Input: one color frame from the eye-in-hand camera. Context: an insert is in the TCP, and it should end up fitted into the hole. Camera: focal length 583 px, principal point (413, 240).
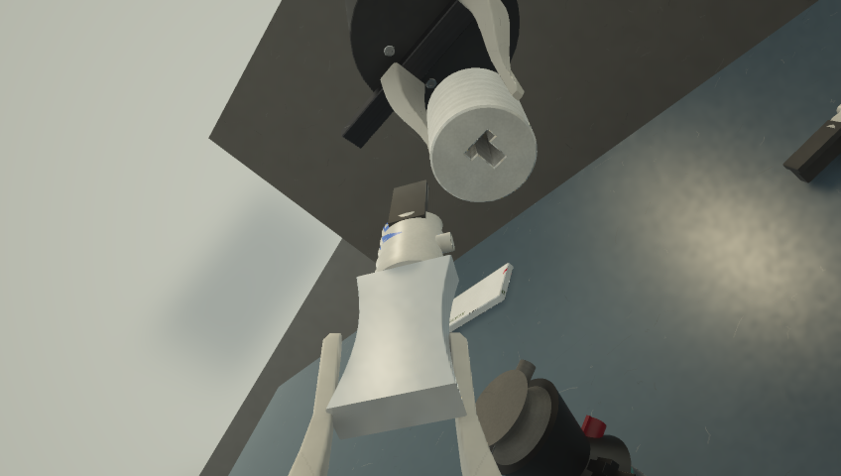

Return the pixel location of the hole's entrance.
(488, 152)
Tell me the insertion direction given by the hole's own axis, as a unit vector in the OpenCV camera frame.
[-0.01, -0.56, 0.83]
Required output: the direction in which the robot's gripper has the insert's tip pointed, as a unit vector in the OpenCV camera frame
[0.04, -0.47, 0.88]
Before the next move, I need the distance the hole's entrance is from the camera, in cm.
17.5 cm
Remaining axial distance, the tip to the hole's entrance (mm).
13.1 mm
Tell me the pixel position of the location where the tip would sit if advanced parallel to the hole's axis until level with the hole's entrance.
(414, 176)
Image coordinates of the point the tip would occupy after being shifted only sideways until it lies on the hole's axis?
(493, 172)
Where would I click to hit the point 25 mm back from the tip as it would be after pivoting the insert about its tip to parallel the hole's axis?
(416, 248)
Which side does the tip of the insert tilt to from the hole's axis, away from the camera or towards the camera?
away
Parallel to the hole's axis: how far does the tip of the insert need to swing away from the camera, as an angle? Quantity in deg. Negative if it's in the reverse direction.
-6
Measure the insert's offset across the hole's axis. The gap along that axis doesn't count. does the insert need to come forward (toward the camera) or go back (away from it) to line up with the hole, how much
forward, 4.4 mm
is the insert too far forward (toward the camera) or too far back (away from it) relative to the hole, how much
too far back, 4.4 mm
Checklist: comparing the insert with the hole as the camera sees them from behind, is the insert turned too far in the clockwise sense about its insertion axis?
Yes
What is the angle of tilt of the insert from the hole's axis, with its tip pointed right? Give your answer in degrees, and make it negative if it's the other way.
2
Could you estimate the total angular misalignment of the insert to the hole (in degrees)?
6
